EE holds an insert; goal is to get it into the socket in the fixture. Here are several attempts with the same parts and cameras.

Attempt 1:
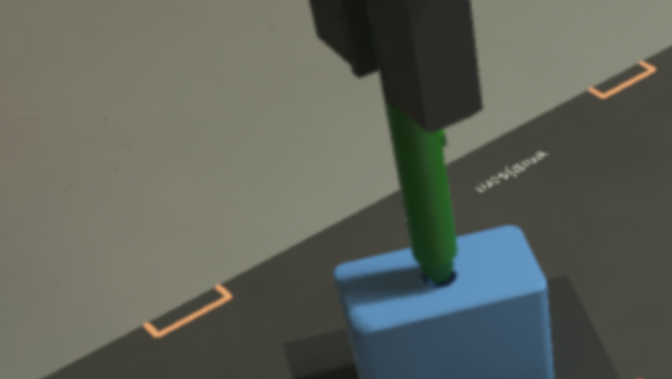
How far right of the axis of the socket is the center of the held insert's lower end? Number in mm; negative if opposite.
0.0
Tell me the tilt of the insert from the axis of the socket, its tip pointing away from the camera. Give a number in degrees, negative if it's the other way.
0
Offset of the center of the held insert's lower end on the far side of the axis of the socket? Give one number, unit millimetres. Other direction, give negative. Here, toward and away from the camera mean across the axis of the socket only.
0.0
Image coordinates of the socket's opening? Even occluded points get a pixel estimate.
x=439, y=276
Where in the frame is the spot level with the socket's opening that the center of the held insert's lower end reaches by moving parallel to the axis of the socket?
x=439, y=276
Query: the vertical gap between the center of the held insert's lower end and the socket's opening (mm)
0.2

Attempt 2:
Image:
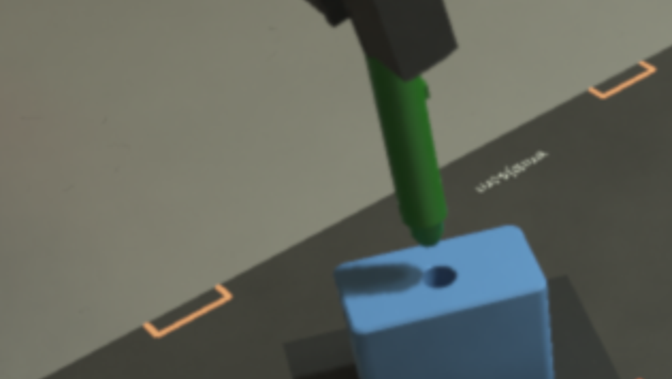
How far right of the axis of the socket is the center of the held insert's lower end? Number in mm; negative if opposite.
-0.8
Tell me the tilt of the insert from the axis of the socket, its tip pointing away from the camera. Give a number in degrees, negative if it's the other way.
-4
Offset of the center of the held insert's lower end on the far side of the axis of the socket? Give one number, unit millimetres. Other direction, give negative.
1.3
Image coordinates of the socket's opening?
x=439, y=276
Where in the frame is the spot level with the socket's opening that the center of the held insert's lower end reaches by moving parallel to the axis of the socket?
x=434, y=272
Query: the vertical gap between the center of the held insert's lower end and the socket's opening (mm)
7.6

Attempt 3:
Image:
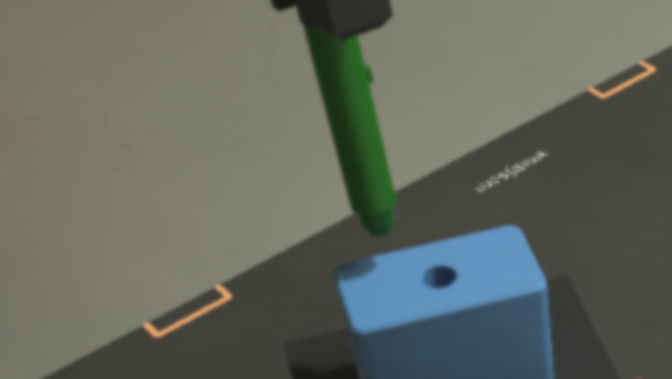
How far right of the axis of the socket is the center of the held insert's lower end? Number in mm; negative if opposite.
-9.7
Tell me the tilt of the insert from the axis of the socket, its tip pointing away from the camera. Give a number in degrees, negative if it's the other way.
-9
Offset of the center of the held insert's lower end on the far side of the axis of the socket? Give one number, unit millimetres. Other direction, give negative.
6.6
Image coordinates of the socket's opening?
x=439, y=276
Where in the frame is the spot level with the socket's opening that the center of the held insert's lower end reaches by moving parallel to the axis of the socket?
x=387, y=263
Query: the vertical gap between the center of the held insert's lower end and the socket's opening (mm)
7.8

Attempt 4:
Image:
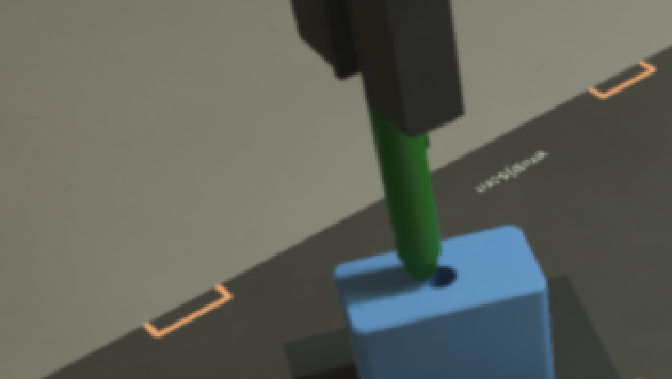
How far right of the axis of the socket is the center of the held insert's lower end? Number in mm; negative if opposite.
-3.0
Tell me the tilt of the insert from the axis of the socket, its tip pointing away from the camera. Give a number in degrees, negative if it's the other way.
2
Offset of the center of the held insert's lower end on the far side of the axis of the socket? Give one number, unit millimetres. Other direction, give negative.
1.1
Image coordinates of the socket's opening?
x=439, y=276
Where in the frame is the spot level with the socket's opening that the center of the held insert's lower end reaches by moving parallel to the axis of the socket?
x=423, y=274
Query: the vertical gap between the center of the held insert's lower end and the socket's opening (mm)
0.2

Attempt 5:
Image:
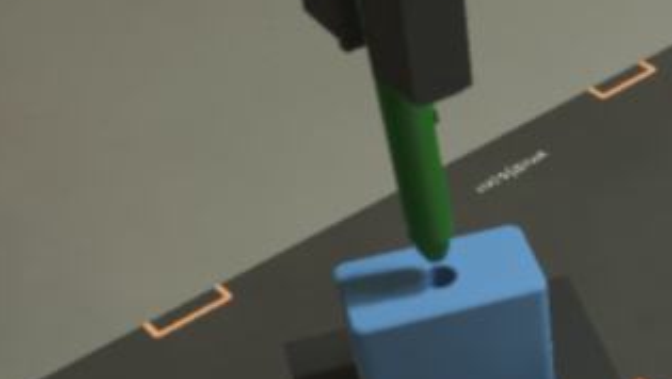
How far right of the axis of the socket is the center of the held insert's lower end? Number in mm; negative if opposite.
-0.1
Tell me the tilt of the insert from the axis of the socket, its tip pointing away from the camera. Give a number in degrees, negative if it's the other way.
1
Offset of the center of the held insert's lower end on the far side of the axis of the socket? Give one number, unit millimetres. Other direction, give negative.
0.0
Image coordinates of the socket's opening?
x=439, y=276
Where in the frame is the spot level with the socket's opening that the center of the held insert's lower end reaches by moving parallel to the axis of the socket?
x=438, y=276
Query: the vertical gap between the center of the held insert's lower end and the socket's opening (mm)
5.0

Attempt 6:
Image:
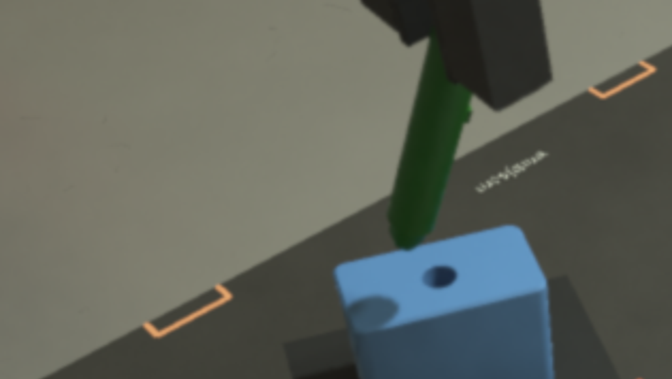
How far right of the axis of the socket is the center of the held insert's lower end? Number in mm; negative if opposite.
-5.4
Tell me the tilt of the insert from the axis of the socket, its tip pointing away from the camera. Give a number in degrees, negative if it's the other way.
7
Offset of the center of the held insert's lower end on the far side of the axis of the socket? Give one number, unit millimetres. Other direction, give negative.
-6.1
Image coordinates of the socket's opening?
x=439, y=276
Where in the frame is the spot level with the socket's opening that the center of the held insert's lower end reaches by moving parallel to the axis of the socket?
x=415, y=300
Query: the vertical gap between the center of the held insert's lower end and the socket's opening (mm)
13.7

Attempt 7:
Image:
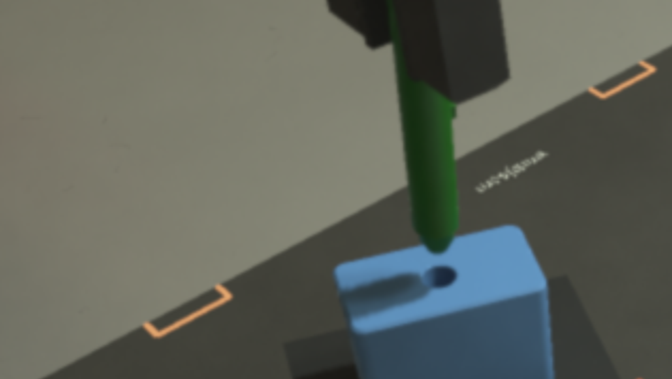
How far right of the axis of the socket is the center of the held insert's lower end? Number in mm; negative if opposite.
0.7
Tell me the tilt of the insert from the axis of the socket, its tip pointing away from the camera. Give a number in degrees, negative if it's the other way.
4
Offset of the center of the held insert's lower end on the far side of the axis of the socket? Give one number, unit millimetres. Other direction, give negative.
-1.2
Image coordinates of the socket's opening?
x=439, y=276
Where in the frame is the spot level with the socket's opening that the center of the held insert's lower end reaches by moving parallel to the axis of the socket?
x=442, y=279
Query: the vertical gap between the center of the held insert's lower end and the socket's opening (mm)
8.0

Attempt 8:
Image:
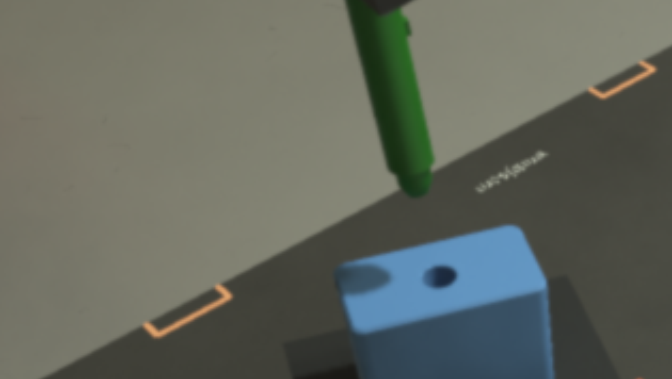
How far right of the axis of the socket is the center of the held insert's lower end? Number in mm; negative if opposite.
-1.4
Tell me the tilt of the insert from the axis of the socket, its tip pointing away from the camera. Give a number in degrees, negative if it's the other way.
-7
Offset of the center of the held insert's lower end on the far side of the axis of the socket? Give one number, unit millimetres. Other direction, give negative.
2.3
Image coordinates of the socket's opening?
x=439, y=276
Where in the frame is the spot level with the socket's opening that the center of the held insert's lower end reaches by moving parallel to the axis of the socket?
x=430, y=269
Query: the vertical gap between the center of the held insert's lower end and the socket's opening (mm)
18.3
